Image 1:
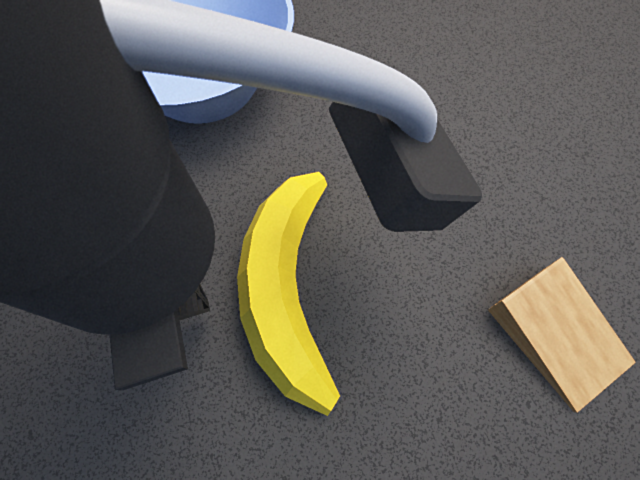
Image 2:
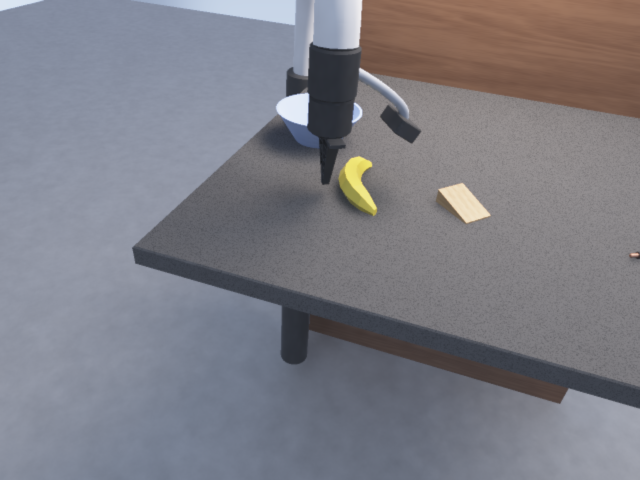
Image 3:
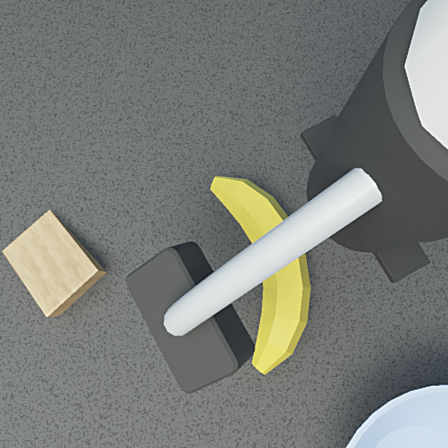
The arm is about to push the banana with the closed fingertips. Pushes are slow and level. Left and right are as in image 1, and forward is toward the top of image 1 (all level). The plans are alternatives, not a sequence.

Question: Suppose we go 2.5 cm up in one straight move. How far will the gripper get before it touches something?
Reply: All the way

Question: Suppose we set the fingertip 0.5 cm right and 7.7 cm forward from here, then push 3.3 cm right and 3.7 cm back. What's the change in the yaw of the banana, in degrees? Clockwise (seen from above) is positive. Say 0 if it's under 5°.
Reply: 10

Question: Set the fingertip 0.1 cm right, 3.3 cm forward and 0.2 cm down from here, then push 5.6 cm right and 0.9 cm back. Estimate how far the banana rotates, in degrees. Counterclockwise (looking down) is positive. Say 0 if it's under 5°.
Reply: -21
